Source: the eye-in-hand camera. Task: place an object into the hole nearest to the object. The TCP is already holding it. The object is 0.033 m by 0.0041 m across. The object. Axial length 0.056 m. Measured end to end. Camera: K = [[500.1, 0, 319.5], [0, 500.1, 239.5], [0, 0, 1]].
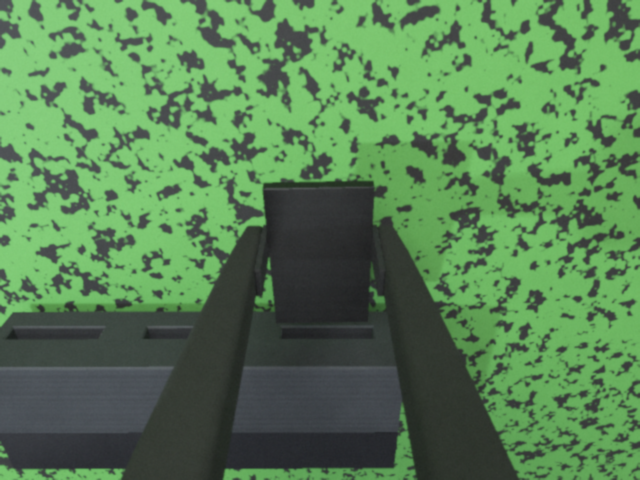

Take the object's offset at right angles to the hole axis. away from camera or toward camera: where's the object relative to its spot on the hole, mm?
toward camera, 5.4 mm

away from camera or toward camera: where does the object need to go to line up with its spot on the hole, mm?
away from camera, 5.4 mm

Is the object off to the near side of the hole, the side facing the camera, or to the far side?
near

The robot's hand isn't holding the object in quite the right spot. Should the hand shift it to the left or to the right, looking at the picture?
It should shift it to the right.

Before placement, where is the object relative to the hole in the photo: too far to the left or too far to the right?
It's too far to the left.

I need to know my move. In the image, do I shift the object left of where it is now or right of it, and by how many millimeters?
Right of it, 2.0 mm

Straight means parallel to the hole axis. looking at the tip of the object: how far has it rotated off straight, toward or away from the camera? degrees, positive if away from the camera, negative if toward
+6°
